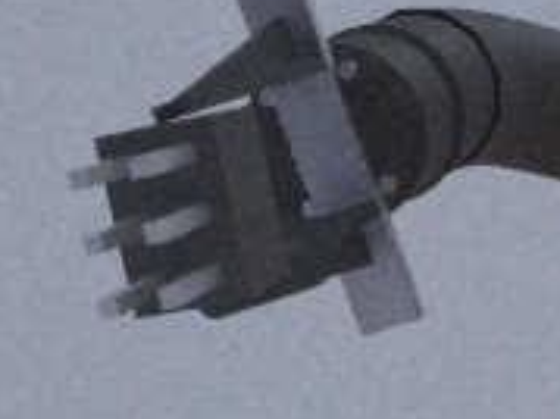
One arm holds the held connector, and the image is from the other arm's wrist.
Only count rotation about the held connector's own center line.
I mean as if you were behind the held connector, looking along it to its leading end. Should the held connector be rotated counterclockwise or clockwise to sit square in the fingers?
Clockwise
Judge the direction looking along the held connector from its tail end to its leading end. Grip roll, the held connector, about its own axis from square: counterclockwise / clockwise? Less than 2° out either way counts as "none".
Counterclockwise
